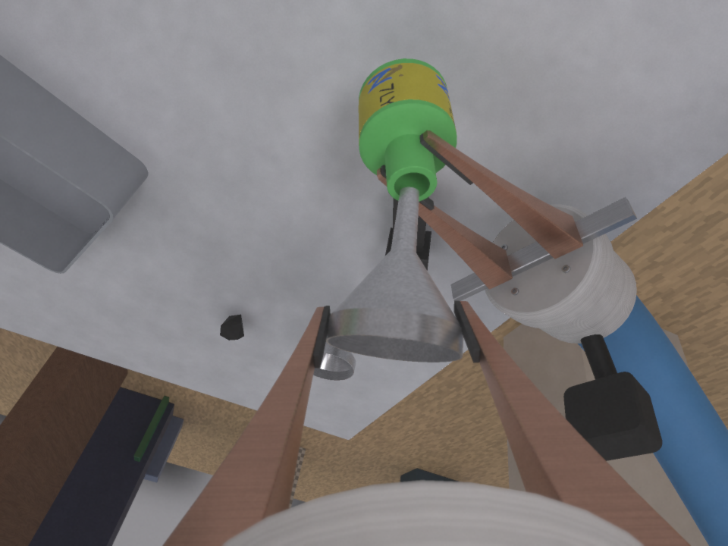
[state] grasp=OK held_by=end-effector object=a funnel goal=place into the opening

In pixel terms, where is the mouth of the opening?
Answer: (411,185)
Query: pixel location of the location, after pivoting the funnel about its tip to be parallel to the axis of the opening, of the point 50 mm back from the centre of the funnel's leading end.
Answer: (418,281)
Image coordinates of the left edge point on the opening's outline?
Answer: (394,188)
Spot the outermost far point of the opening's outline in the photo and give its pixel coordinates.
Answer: (413,198)
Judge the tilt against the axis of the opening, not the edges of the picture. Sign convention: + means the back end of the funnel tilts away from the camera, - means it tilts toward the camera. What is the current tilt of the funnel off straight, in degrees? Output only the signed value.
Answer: +13.9
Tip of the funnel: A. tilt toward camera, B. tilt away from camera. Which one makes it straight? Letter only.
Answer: B
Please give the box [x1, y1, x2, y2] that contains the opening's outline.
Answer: [394, 172, 429, 198]
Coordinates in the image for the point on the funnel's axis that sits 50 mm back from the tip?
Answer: (398,294)
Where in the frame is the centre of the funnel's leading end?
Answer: (409,192)
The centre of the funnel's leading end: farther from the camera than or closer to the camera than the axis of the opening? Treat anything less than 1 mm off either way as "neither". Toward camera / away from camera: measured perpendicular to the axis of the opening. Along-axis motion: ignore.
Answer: farther
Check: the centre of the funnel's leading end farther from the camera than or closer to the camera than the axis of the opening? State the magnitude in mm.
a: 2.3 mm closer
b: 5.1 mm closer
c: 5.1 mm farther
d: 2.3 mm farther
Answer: d
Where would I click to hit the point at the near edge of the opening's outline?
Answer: (410,172)
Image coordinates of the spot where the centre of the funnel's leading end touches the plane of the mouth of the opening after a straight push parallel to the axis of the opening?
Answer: (409,189)
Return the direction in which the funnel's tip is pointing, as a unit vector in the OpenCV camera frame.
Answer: [0.13, -0.94, 0.32]
